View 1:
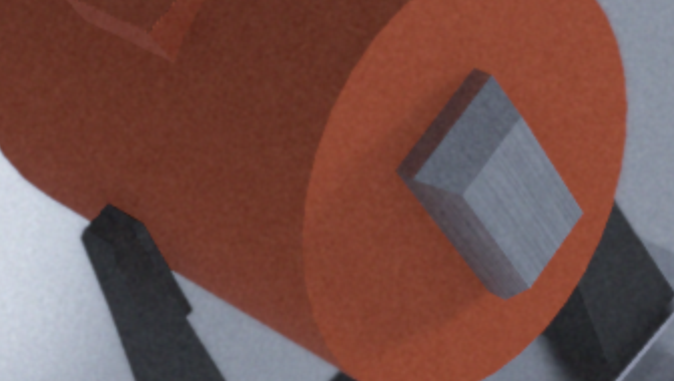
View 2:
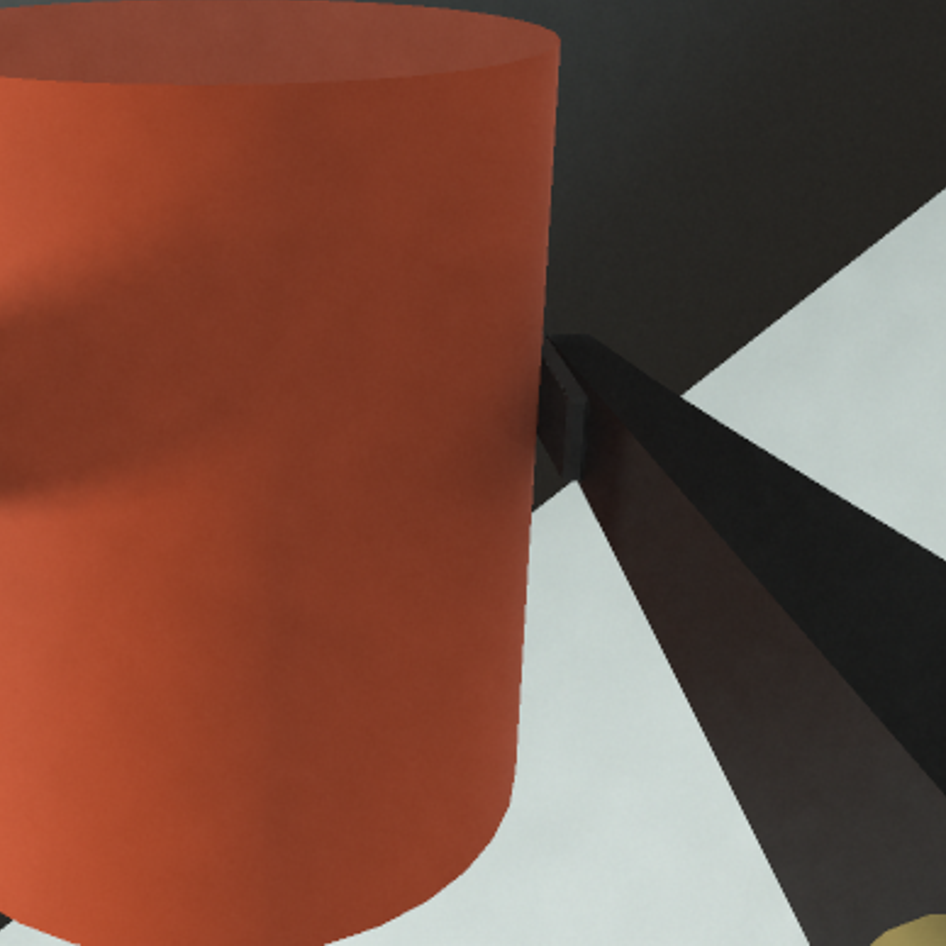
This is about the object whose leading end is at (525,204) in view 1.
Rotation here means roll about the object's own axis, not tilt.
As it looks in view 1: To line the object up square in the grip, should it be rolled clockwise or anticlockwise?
Clockwise
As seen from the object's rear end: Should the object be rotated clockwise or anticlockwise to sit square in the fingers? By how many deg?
Anticlockwise, 12°
